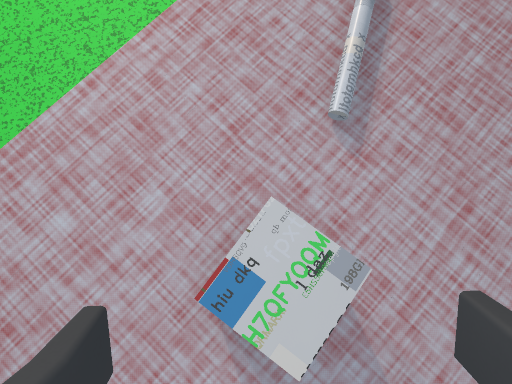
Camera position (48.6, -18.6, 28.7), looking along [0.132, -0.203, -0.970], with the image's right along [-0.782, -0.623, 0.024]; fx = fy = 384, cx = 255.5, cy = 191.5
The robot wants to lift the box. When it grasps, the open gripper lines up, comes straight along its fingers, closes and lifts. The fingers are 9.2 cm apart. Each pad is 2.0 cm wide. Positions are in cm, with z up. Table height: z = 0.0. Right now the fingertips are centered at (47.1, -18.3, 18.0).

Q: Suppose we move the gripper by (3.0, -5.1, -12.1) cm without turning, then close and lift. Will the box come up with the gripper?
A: No.

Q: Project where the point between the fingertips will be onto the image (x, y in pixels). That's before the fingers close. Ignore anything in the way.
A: (278, 207)

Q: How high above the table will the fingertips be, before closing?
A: 5.9 cm
